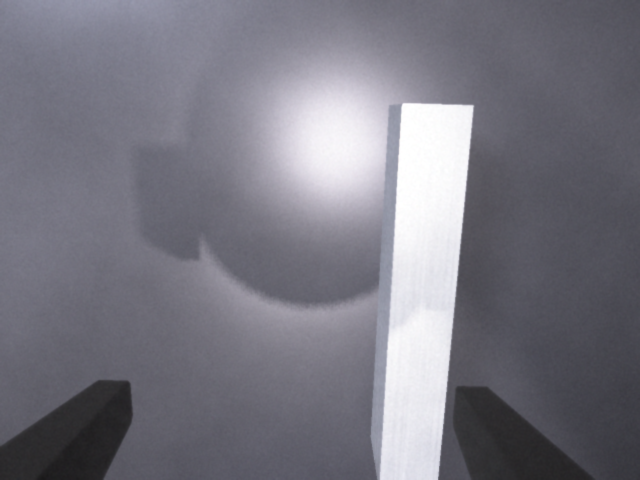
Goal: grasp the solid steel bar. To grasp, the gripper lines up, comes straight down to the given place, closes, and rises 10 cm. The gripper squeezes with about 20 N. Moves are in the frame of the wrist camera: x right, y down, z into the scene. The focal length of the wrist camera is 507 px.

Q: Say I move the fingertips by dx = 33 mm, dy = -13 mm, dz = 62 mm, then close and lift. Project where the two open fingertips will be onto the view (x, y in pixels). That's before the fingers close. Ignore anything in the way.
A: [287, 309] and [499, 313]

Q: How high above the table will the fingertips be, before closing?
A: 14 mm

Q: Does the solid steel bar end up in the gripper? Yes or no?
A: Yes

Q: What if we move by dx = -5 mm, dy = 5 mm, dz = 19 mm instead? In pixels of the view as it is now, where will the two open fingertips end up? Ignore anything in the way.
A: [140, 396] and [417, 401]

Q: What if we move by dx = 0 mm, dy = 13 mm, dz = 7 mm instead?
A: [142, 440] and [446, 445]

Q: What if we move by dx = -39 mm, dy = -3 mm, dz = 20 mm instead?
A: [17, 366] and [294, 371]

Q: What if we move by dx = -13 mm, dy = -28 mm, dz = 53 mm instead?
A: [152, 267] and [375, 271]

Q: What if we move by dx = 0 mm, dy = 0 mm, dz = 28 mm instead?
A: [167, 368] and [428, 373]

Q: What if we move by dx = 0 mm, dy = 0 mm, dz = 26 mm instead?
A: [165, 370] and [430, 374]

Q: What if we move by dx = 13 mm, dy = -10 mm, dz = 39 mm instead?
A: [220, 326] and [463, 330]

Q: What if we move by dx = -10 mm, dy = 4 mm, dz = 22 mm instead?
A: [127, 386] and [399, 391]
